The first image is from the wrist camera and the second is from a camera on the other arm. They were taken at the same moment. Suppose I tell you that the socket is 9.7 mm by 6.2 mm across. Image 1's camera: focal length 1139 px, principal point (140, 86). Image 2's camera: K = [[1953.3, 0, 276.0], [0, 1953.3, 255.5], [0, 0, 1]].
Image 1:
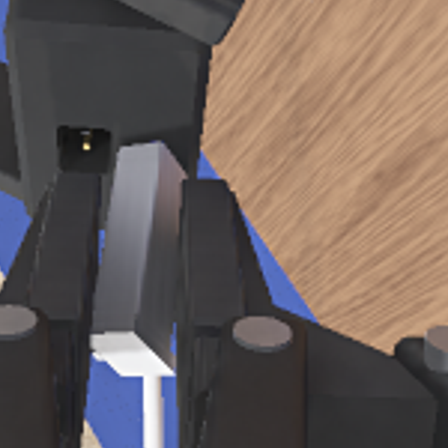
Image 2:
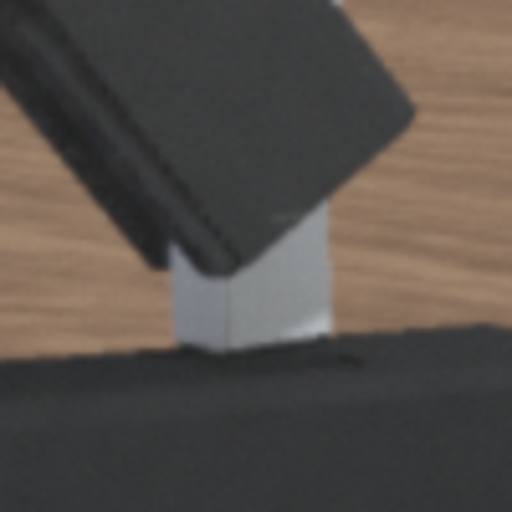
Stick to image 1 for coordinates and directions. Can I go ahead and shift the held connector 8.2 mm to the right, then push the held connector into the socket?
Not yet. That move goes the wrong way. Tilt the held connector's rear end 3° to the right, pivoting on its tip. Turn it 25° clockwise, as seen from its rear end. Shift the held connector 8.2 mm to the left. Then guide it straight in.
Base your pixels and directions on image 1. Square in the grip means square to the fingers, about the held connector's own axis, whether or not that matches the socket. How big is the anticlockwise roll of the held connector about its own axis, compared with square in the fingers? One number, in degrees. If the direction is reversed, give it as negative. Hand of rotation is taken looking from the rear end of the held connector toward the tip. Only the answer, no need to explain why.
25
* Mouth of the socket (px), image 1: (84, 151)
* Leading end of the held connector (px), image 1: (156, 163)
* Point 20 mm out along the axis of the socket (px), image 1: (63, 313)
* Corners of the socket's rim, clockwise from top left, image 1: (55, 125), (111, 129), (111, 175), (59, 171)
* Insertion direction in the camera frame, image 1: [0.08, -0.81, 0.58]
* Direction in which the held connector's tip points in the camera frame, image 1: [0.13, -0.81, 0.58]
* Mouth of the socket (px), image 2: (279, 364)
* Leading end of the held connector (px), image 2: (252, 339)
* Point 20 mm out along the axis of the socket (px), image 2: (265, 25)
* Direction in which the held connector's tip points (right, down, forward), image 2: [0.02, 0.99, 0.13]
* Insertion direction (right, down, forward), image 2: [0.04, 1.00, 0.08]
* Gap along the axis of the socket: 0.5 mm
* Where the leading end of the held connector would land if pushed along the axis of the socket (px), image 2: (252, 347)
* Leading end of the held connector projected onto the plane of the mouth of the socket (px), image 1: (156, 160)
